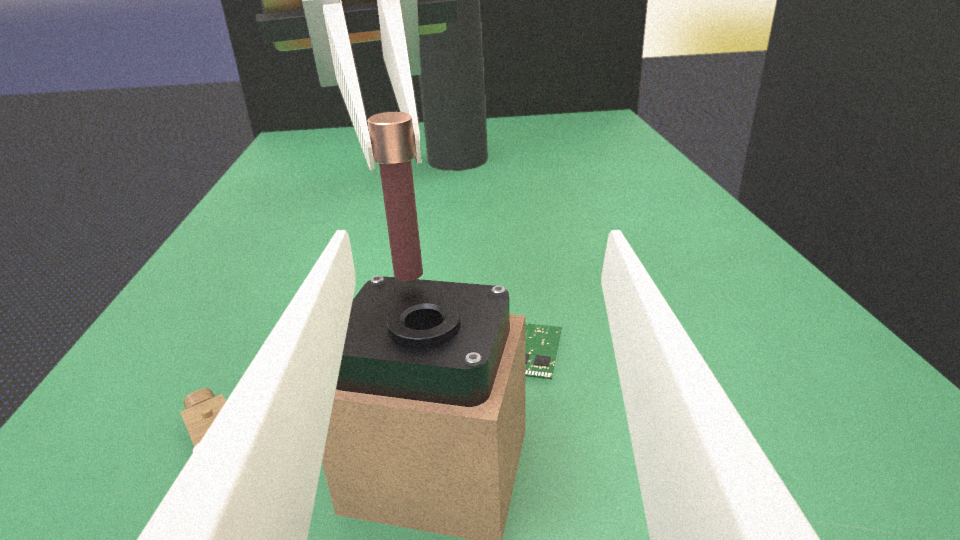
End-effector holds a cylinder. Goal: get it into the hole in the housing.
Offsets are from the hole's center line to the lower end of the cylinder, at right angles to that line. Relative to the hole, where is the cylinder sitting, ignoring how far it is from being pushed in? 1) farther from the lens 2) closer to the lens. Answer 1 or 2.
1

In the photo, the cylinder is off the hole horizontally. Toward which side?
The left side
